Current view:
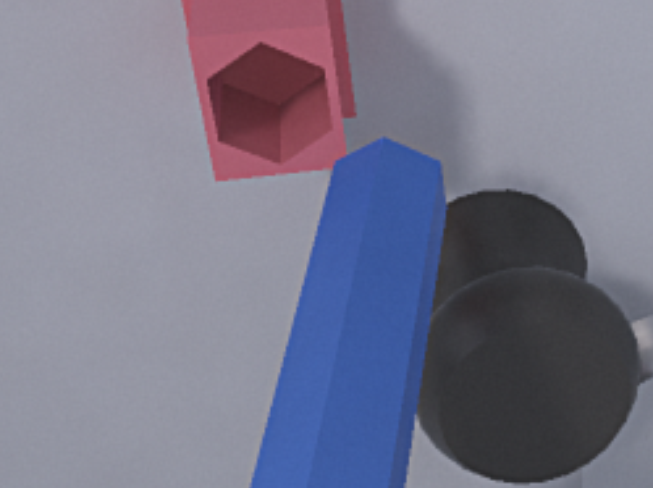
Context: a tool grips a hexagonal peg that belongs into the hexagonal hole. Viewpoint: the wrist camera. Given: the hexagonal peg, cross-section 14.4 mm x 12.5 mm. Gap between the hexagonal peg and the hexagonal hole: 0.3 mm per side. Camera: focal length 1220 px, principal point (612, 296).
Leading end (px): (391, 185)
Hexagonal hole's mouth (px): (271, 105)
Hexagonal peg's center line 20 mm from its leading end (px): (367, 303)
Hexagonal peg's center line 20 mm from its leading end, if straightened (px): (408, 263)
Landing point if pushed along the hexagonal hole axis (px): (389, 176)
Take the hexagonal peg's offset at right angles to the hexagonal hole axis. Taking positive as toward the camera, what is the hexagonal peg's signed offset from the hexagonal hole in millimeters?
-10 mm
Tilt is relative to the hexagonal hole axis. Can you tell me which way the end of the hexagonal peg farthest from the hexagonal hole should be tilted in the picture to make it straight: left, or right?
Right
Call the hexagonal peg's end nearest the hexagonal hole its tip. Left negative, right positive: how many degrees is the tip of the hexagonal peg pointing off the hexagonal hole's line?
13°
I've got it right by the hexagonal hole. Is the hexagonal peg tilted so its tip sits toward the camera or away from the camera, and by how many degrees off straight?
Tip toward the camera, 15°
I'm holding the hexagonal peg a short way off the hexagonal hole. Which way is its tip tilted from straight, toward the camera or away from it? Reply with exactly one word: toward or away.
toward
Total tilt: 20°
